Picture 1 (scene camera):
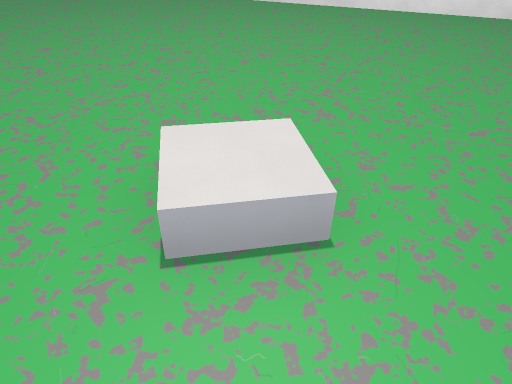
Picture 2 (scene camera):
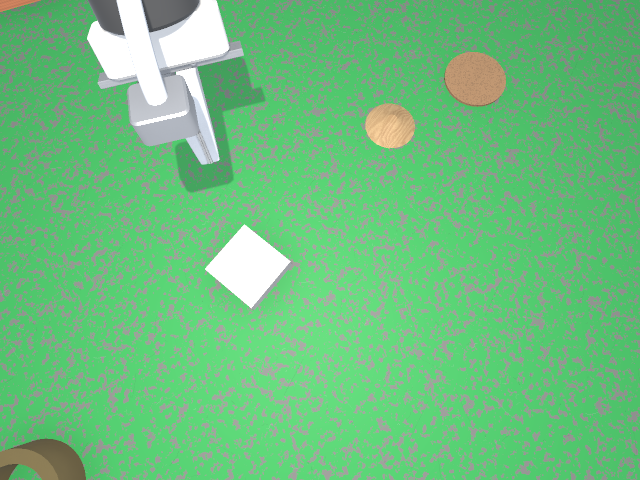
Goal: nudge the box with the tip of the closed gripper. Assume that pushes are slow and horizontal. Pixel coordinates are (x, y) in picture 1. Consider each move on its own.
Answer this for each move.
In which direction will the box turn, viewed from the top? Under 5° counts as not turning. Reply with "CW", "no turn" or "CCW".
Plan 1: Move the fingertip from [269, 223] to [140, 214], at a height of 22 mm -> CW
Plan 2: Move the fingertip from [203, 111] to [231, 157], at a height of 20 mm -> no turn
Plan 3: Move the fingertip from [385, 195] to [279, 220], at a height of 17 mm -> CW
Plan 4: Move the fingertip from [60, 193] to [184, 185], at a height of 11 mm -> no turn
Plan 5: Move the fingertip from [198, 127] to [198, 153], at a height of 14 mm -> CCW
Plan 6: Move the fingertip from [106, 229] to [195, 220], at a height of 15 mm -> CCW
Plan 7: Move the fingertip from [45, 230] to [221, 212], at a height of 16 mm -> CCW
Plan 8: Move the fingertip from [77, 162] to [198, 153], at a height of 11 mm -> CW
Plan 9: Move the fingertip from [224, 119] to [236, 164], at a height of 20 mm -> no turn
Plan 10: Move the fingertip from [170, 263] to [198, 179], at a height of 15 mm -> CW
